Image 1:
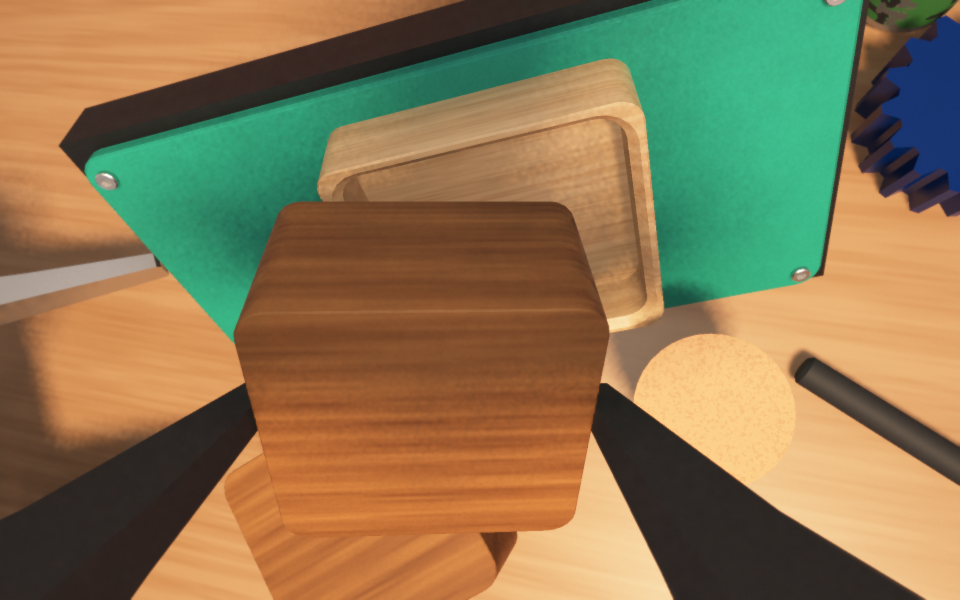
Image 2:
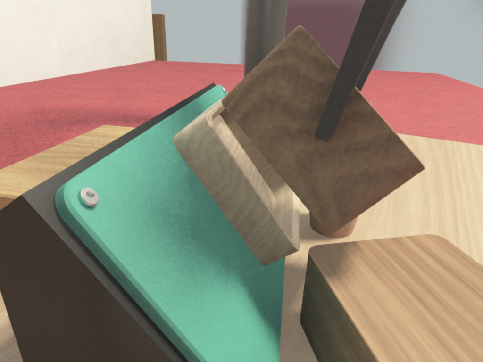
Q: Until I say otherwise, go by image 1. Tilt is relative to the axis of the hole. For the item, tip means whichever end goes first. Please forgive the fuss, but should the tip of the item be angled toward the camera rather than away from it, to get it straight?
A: Yes
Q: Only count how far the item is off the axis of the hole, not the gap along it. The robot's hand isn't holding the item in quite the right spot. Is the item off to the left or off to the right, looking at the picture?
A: It's off to the left.
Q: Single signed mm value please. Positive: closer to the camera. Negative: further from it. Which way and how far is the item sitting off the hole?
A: -5
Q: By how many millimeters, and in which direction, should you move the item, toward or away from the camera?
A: 5 mm toward the camera
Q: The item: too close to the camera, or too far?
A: Too far
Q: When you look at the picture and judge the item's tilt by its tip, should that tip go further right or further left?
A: The tip should go further right.
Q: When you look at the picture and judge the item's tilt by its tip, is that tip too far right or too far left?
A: The tip is too far left.
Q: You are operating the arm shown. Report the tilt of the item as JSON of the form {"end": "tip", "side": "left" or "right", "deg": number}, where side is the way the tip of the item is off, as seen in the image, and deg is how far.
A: {"end": "tip", "side": "left", "deg": 2}
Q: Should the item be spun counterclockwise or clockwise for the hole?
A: Counterclockwise
